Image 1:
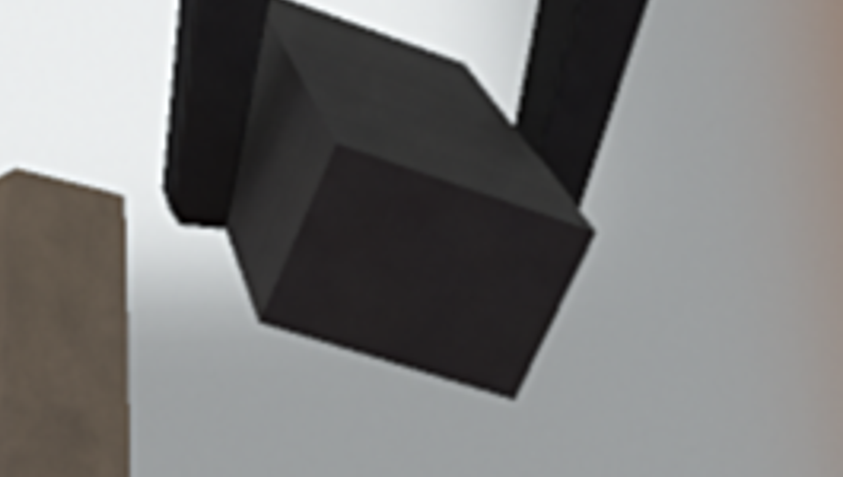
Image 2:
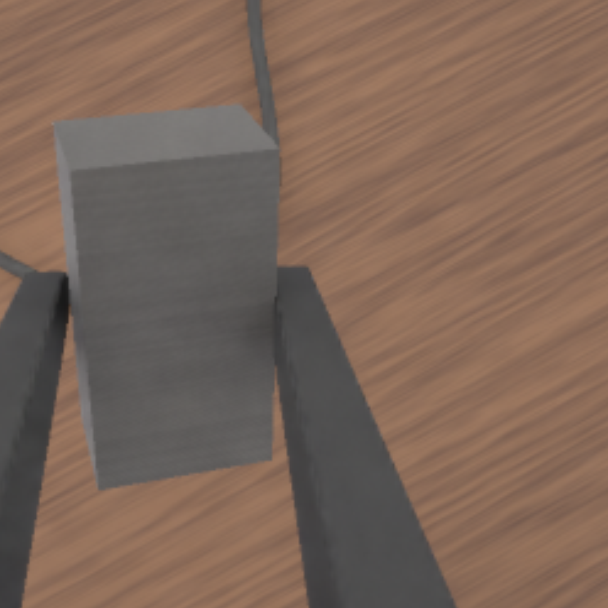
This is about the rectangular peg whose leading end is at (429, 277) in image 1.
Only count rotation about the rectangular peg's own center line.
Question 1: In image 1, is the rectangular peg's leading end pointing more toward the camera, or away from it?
toward
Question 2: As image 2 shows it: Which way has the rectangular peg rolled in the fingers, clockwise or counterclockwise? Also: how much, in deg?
counterclockwise, 13°
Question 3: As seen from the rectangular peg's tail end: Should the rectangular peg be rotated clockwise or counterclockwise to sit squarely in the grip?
clockwise
